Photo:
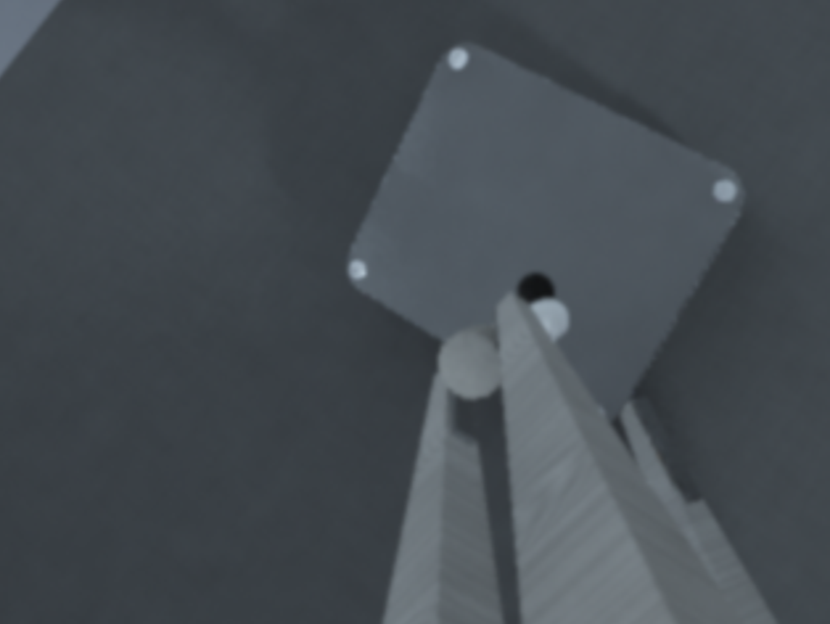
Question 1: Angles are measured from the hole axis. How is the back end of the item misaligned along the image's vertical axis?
Tilted down
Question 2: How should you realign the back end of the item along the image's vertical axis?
Tilt it up
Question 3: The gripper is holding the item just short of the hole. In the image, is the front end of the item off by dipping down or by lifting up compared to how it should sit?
up
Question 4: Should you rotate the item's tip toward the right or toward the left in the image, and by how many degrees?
Toward the left, 2°
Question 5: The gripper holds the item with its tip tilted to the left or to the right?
The tip is tilted to the right.
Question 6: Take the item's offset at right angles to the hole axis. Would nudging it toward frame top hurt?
No
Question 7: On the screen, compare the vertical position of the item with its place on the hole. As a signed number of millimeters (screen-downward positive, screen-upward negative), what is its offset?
+5.3 mm
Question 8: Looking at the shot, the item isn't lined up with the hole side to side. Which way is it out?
Right
